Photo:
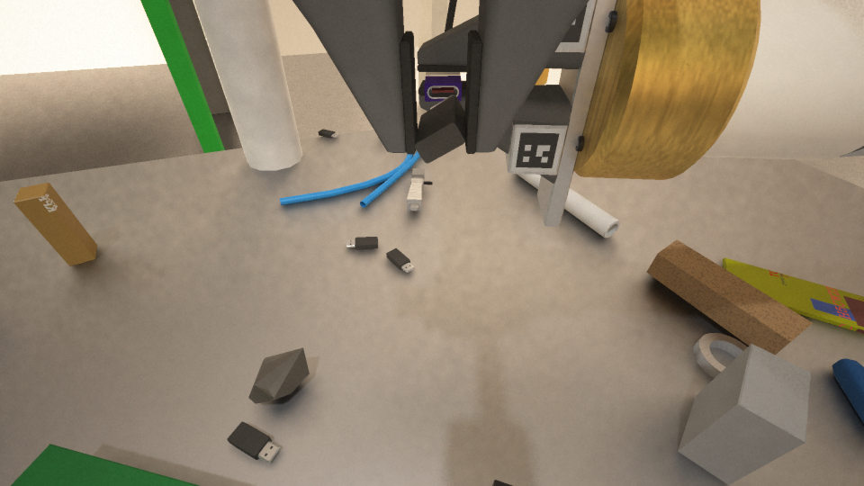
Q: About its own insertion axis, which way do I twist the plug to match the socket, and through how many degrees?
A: Clockwise, through 31 degrees.

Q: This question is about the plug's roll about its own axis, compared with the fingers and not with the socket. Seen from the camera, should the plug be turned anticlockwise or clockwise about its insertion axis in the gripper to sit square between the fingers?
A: Clockwise

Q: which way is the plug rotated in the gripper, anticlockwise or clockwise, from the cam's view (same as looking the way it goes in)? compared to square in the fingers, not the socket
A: anticlockwise

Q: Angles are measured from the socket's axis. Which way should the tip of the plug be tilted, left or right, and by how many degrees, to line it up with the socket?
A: Left, 2 degrees

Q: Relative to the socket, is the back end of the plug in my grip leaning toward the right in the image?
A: No
